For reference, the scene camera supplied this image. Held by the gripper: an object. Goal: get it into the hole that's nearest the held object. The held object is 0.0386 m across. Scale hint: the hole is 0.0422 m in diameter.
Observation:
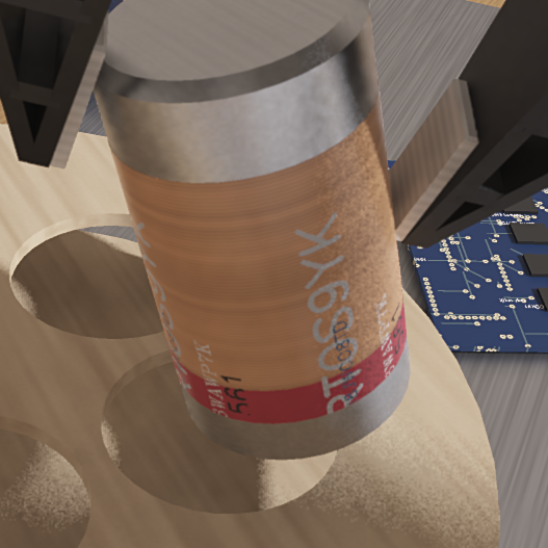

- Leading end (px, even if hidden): (297, 383)
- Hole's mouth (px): (220, 422)
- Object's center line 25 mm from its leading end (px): (274, 270)
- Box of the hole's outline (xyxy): [100, 344, 338, 513]
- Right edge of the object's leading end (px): (399, 378)
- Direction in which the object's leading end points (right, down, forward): [0.21, 0.74, 0.64]

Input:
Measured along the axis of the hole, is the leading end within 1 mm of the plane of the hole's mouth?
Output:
No
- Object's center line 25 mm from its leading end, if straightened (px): (315, 267)
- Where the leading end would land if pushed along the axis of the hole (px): (291, 423)

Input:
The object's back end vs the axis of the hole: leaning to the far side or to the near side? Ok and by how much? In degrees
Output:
2° to the near side

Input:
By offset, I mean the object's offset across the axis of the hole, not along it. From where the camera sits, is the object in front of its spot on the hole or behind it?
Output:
behind

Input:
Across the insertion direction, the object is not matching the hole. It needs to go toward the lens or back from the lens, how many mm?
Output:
Toward the lens, 2.0 mm.

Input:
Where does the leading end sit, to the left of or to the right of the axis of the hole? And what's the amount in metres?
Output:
0.0125 m right

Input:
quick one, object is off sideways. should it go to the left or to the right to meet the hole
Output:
to the left

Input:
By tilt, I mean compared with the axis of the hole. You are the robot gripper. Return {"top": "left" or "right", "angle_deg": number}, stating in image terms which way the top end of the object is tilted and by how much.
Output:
{"top": "left", "angle_deg": 15}

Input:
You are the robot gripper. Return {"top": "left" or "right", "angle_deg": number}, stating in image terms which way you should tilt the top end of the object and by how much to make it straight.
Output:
{"top": "right", "angle_deg": 15}
